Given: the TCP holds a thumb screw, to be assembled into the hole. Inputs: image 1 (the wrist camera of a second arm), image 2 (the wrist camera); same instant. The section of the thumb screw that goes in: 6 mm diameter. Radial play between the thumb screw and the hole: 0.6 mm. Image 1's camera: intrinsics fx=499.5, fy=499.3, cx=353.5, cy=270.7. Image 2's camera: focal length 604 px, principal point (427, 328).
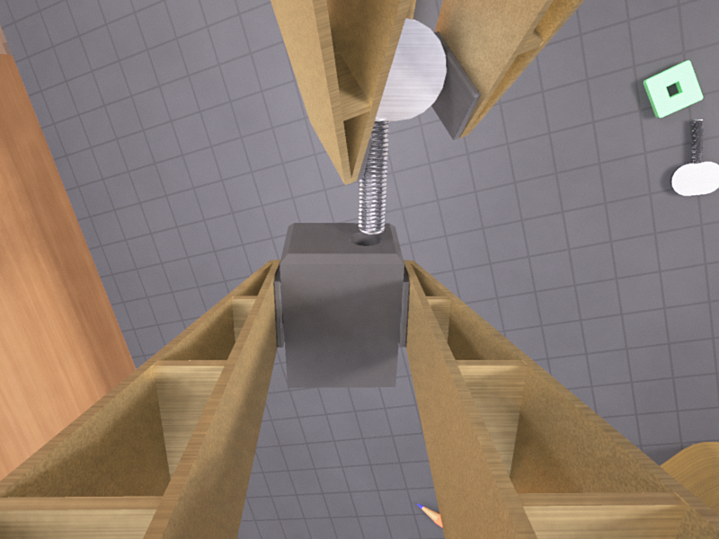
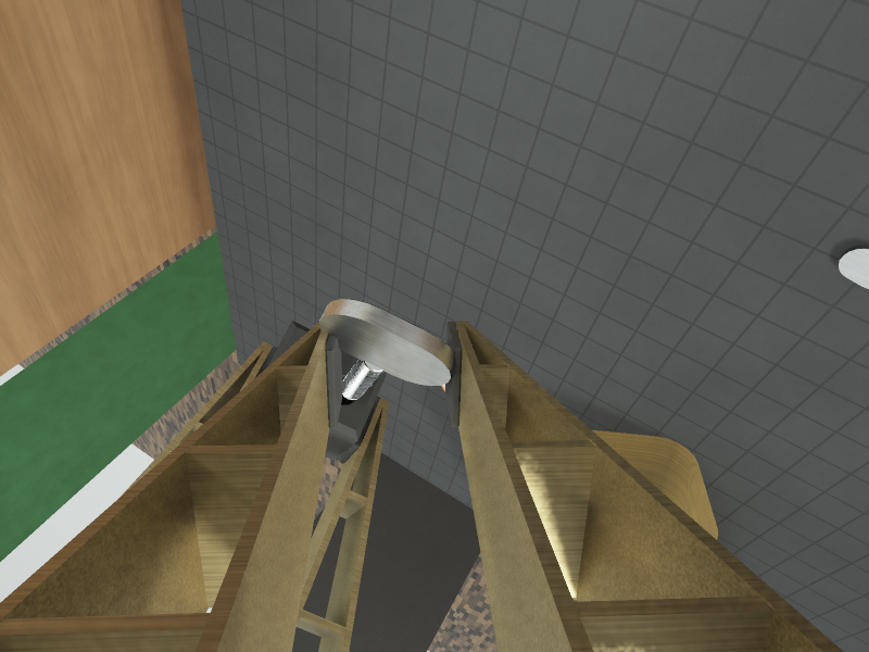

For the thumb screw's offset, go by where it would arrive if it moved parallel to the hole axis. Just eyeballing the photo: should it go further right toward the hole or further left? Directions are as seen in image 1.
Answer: It should go further left.
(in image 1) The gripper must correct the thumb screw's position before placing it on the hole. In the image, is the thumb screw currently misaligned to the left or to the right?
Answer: To the right
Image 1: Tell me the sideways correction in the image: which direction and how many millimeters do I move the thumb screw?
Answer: Left, 1.4 mm
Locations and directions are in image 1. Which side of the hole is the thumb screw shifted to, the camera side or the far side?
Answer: The far side, 0.7 mm.
